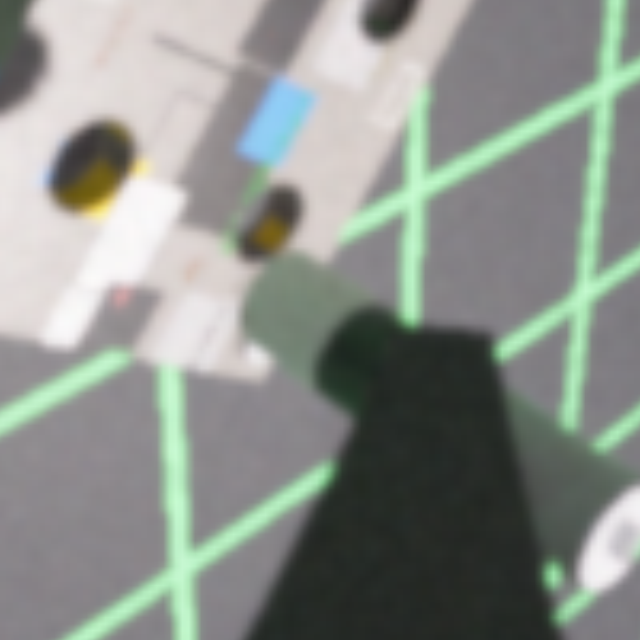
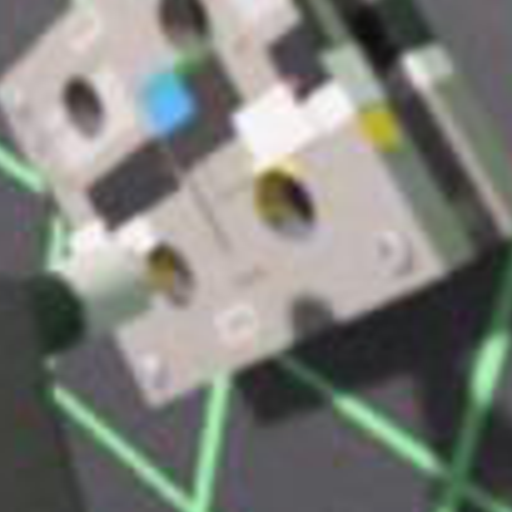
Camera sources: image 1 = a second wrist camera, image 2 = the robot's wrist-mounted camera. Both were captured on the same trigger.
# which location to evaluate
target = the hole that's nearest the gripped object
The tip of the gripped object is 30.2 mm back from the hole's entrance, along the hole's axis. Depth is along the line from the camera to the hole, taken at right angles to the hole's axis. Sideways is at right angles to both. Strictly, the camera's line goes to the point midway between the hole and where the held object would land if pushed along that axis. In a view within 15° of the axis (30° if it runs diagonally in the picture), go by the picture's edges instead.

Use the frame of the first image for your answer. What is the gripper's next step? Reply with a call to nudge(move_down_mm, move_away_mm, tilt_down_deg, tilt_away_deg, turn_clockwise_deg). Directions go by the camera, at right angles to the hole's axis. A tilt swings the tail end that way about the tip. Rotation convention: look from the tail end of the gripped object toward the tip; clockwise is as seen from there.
nudge(-0.1, 0.1, 0, 0, 0)
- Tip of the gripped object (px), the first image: x=276, y=295
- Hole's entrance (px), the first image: x=93, y=167
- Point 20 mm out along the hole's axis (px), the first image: x=211, y=249
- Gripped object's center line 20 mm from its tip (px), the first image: x=419, y=396
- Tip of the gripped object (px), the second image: x=128, y=277
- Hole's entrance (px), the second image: x=283, y=207
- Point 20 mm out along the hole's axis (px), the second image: x=184, y=251
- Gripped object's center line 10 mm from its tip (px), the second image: x=68, y=303
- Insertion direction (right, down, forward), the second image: [0.76, -0.23, 0.61]
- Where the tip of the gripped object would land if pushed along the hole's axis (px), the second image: x=284, y=207
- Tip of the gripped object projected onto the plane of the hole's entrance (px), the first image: x=93, y=167
